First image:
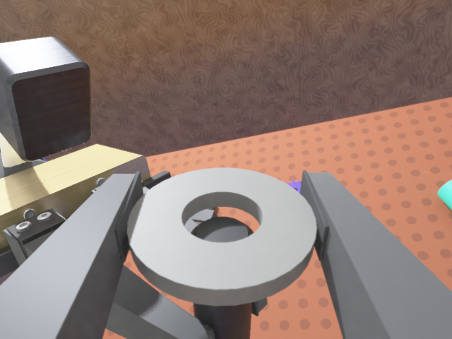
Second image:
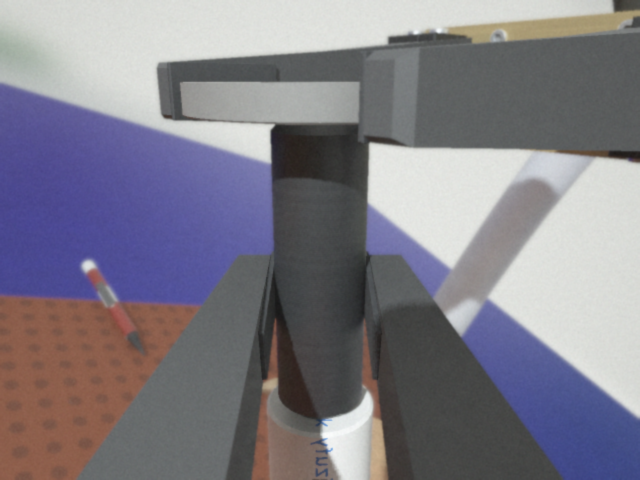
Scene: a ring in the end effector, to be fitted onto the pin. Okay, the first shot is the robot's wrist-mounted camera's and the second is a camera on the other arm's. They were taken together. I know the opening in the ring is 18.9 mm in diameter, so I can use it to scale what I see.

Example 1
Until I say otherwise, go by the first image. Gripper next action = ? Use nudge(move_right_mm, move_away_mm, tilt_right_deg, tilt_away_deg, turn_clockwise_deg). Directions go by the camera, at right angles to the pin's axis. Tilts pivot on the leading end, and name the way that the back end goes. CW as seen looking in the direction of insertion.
nudge(0.0, 0.0, 0, 0, 0)
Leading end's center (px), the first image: [222, 230]
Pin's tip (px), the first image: [222, 232]
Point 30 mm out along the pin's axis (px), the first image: [221, 116]
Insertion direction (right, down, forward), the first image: [0.00, 0.86, 0.51]
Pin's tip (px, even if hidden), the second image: [319, 117]
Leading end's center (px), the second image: [319, 113]
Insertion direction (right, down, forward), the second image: [0.00, 0.95, 0.31]
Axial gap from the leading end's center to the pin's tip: 1 mm
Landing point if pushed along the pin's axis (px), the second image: [319, 117]
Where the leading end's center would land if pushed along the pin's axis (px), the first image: [222, 232]
